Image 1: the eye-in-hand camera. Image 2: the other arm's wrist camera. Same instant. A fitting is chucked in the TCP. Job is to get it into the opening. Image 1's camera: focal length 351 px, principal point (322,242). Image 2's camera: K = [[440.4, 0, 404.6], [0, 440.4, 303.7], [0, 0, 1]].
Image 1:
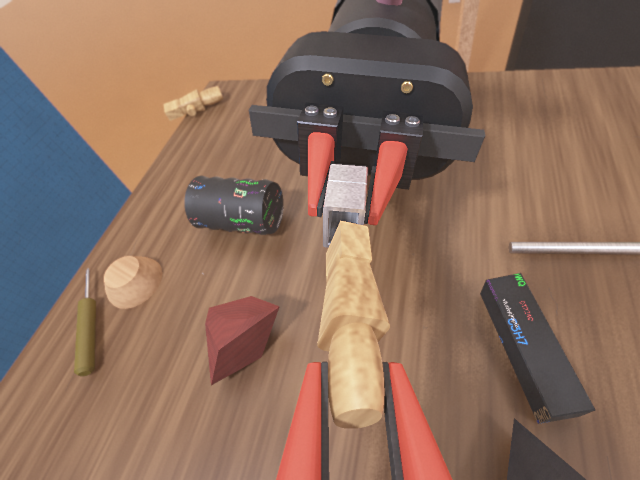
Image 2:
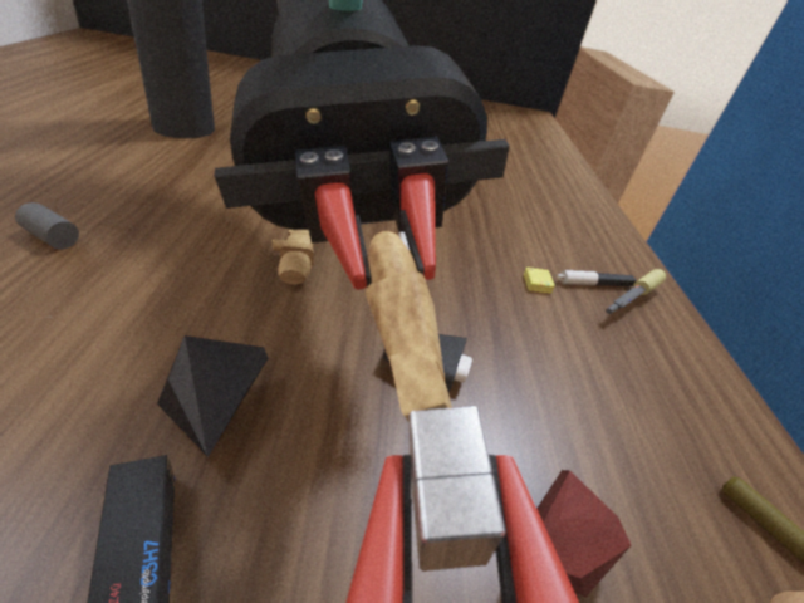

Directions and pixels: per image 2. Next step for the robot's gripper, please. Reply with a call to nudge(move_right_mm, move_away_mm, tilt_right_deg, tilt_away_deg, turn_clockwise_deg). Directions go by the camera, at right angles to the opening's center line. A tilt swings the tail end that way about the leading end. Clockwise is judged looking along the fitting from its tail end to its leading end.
nudge(1.6, -1.1, 6, 3, -15)
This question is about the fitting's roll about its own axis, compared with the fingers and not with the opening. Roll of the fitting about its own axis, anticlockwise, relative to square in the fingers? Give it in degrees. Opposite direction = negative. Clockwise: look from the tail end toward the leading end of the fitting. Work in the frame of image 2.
-15
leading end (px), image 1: (346,239)
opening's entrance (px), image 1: (342,229)
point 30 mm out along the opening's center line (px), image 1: (335,301)
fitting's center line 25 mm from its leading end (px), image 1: (349,298)
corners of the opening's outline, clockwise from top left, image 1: (329,210), (359,213), (355,246), (328,244)
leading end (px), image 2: (432,423)
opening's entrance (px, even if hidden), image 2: (441,433)
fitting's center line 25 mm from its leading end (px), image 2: (410,336)
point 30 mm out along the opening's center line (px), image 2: (425,329)
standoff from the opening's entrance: 3 mm
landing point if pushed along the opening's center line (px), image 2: (434,437)
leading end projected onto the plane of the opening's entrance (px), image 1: (346,232)
